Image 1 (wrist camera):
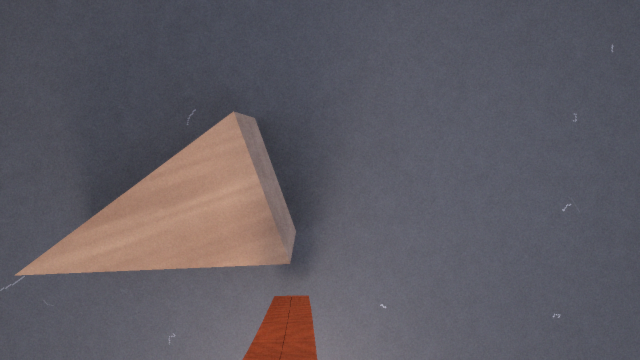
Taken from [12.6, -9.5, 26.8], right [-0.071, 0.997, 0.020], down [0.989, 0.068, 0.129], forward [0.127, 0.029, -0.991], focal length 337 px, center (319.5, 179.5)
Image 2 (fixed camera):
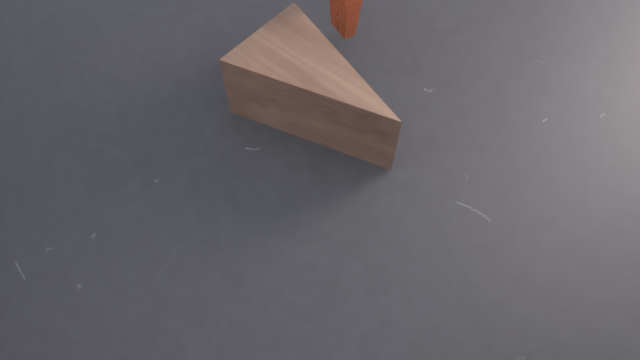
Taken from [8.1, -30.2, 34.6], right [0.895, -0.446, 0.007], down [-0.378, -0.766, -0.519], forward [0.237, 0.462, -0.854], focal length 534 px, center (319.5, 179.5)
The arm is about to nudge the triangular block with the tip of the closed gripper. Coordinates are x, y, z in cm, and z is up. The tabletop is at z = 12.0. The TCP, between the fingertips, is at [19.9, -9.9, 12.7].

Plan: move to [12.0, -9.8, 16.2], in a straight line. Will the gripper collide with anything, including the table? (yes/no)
yes

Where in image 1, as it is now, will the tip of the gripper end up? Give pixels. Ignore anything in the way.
[303, 117]

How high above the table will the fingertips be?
4.2 cm
